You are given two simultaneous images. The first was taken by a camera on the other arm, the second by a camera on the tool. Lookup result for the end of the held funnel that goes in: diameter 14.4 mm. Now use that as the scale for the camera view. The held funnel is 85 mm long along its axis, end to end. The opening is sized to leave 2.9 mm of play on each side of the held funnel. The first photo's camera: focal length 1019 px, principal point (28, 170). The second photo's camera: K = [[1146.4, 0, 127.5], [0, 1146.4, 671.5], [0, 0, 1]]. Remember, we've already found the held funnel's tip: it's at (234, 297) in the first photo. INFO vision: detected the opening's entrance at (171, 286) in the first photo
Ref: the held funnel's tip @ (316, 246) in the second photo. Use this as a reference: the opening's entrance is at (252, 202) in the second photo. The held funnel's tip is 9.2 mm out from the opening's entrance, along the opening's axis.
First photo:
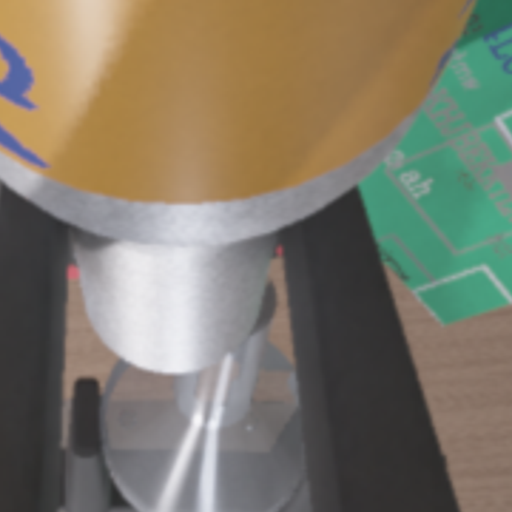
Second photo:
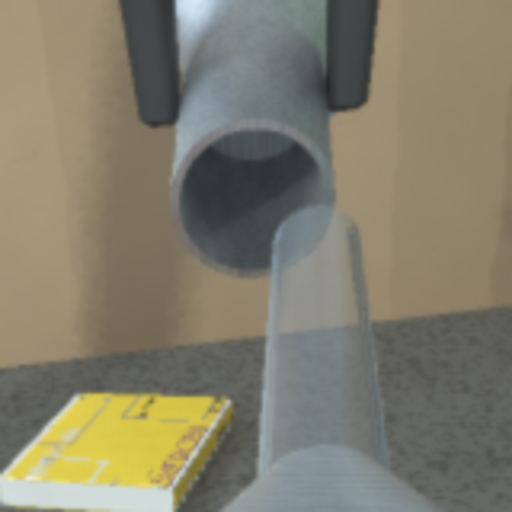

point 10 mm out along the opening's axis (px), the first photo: (171, 313)
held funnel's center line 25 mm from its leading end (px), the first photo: (222, 349)
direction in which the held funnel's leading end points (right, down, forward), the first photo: [-0.10, -0.44, -0.89]
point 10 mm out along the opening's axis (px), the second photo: (251, 239)
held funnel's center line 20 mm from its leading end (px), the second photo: (319, 334)
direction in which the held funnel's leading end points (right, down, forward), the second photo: [0.09, -0.77, 0.63]
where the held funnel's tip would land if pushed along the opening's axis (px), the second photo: (314, 212)
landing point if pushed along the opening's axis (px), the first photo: (238, 271)

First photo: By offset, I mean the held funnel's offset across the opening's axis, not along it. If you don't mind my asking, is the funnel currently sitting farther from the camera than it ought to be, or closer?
farther

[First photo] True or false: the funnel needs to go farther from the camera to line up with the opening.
False

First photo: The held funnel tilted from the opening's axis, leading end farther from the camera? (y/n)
no

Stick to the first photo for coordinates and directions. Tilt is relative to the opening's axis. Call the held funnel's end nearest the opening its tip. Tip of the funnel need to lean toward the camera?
No

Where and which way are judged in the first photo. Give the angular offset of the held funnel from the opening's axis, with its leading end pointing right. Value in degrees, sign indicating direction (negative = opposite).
1

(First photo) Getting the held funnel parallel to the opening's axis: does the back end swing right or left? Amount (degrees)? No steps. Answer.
1 degree right
